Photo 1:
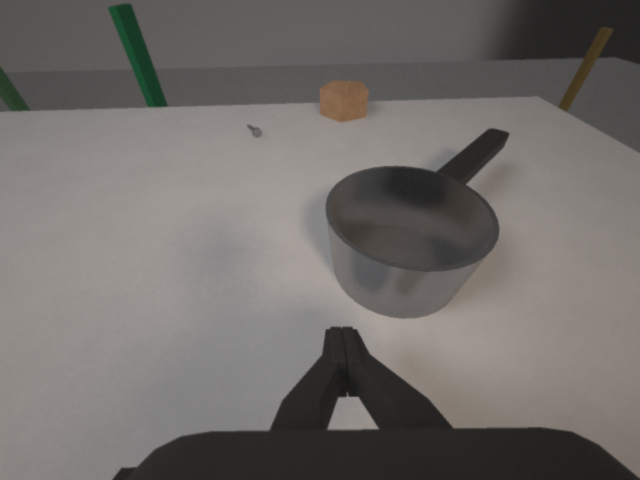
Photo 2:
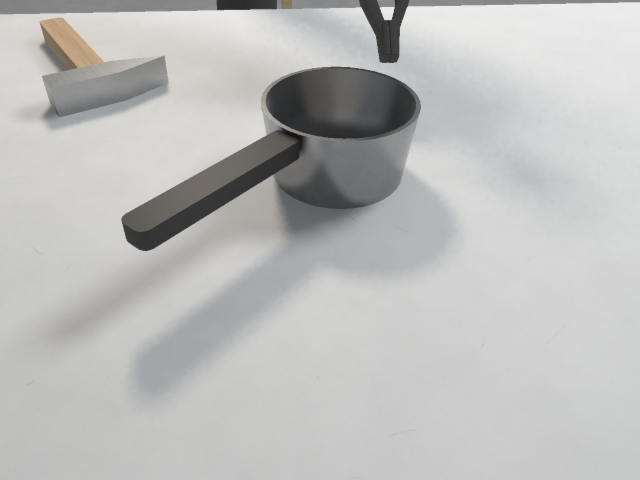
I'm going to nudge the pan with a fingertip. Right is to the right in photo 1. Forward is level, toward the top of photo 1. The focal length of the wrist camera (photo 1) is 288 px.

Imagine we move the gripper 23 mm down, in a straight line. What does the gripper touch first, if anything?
Nothing
